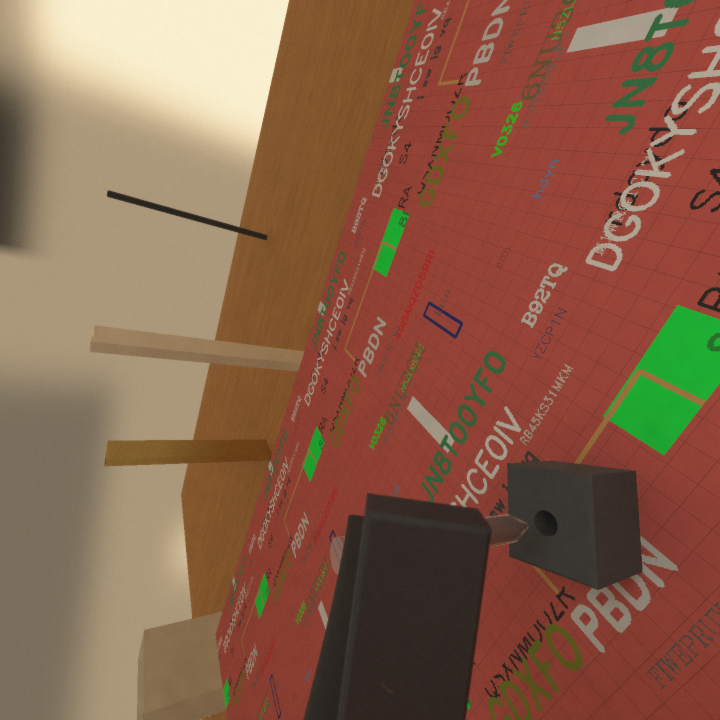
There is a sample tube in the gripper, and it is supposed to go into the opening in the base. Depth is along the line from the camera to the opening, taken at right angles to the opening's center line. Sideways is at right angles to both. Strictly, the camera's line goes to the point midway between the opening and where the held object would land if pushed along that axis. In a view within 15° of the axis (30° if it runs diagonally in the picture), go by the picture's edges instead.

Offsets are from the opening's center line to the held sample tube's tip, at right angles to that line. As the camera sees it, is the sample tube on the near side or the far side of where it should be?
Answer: the near side
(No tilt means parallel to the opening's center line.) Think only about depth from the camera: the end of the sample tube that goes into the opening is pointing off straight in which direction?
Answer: Toward the camera
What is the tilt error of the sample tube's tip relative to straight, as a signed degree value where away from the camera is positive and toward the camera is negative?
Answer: -2°
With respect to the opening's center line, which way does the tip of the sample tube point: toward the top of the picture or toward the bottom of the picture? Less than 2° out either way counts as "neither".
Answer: neither
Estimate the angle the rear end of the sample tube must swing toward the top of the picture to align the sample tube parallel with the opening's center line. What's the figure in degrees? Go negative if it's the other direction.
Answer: -1
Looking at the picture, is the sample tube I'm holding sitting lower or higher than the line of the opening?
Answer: higher
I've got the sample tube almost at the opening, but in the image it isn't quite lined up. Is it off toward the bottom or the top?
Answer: top
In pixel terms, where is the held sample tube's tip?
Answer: (525, 525)
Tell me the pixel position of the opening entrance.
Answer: (545, 523)
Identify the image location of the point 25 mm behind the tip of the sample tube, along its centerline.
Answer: (492, 530)
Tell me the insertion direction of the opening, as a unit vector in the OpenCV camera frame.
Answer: [0.84, 0.10, 0.53]
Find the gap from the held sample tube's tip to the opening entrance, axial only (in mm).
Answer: 25.0 mm
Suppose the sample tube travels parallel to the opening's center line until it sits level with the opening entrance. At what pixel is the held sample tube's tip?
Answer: (552, 520)
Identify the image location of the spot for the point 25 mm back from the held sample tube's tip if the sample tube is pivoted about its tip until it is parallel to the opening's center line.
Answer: (494, 531)
